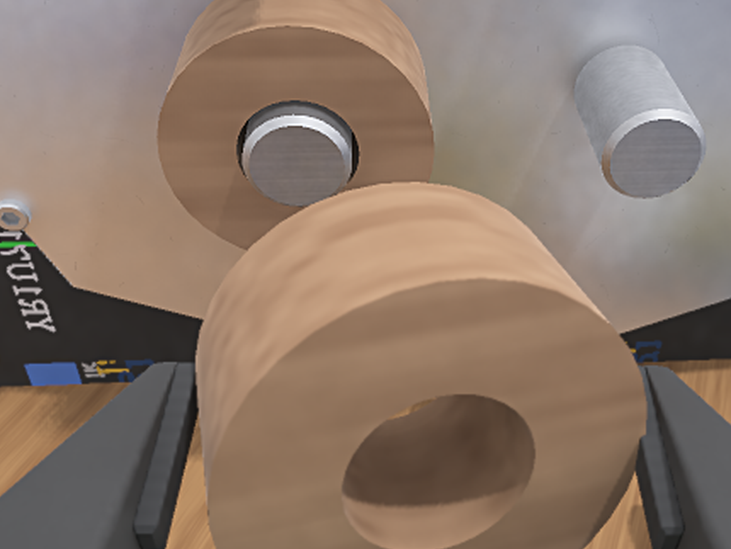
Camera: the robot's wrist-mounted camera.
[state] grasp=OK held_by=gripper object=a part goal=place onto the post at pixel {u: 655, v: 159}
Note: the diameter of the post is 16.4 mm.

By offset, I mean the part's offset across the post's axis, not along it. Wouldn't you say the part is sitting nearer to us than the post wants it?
Yes

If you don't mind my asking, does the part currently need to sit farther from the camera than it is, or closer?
farther

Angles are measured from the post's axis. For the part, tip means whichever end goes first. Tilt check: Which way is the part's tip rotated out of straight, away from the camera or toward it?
The tip is rotated 6° away from the camera.

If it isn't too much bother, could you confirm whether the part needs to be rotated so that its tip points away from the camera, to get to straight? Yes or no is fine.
No

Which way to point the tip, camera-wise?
Toward the camera.

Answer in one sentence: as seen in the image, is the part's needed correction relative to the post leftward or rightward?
Its needed correction is rightward.

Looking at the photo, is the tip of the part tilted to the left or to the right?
To the left.

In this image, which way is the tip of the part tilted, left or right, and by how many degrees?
Left, 15 degrees
